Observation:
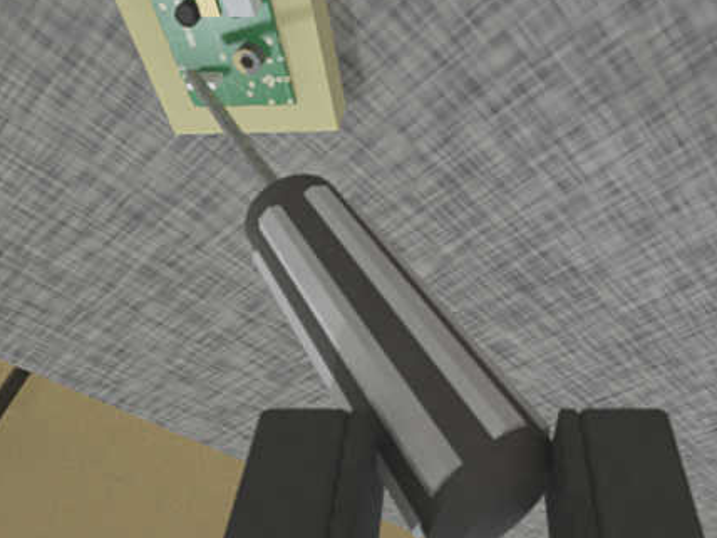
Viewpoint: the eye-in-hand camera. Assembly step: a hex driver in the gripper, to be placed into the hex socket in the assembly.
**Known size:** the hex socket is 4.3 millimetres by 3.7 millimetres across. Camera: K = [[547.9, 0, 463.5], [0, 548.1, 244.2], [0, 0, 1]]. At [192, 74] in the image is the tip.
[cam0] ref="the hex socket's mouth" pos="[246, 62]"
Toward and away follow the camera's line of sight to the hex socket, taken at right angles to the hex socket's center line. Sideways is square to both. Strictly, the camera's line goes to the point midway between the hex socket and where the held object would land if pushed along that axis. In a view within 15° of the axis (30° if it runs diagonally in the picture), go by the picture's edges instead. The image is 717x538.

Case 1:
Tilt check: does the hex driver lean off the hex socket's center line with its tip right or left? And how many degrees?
Left, 24 degrees

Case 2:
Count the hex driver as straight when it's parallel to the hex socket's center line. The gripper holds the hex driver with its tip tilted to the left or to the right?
The tip is tilted to the left.

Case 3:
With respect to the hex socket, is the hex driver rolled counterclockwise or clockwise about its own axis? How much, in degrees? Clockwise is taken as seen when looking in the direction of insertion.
Can't tell exactly from this view: somewhere between 19 degrees clockwise and 17 degrees counterclockwise. I'd look again from closer, or from another side.

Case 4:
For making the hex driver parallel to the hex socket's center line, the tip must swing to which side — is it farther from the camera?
No

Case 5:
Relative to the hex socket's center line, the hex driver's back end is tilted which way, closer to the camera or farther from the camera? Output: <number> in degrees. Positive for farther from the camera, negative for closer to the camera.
-26

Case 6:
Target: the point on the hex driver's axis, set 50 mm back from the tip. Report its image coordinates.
[247, 151]

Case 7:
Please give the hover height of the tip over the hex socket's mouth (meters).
0.0090 m

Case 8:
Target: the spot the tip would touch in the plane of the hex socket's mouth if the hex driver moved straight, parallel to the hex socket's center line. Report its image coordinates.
[202, 61]

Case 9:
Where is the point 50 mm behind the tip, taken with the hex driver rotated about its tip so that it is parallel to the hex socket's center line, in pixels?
[114, 173]
